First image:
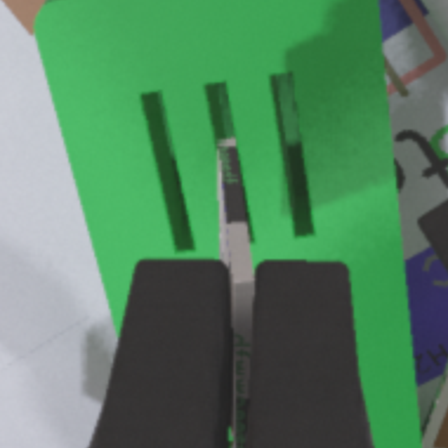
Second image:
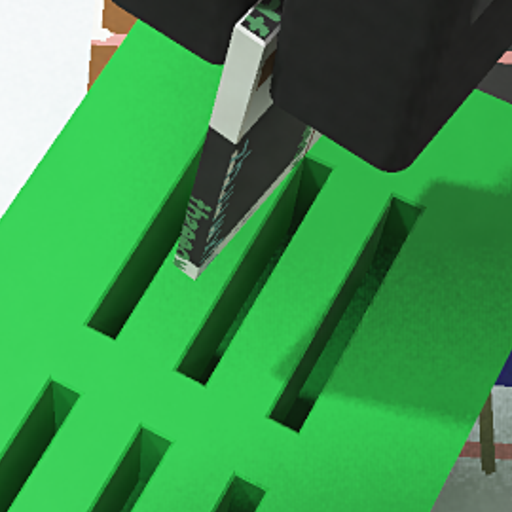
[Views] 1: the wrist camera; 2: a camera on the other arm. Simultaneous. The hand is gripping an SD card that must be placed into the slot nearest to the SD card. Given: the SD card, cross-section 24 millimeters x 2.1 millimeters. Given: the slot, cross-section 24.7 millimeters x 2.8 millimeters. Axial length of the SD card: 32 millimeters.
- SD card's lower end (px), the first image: x=227, y=225
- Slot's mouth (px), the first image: x=230, y=167
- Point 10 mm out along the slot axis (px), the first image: x=227, y=200
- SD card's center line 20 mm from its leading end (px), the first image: x=236, y=314
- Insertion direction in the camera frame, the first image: [0.03, -0.54, 0.84]
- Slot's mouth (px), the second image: x=257, y=265
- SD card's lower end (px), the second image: x=277, y=166
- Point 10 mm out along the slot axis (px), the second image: x=268, y=206
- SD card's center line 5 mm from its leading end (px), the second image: x=288, y=134
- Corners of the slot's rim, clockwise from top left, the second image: x=305, y=154, x=333, y=167, x=205, y=384, x=176, y=369
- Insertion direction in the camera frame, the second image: [0.03, 0.45, 0.89]
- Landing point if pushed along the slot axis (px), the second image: x=258, y=267
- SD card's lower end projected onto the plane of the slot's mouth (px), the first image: x=232, y=168
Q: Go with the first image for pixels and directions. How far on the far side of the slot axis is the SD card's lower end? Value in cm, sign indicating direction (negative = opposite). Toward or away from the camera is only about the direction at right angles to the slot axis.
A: 0.01
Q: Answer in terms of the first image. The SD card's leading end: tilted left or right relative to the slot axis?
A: Left
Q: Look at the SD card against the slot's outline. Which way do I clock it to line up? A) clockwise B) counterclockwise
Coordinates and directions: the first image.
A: B
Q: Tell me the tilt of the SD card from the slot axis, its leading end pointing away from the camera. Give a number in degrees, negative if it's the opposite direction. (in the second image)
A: 3
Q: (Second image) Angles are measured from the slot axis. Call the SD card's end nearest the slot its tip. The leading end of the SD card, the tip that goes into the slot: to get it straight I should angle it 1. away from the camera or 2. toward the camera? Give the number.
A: 2
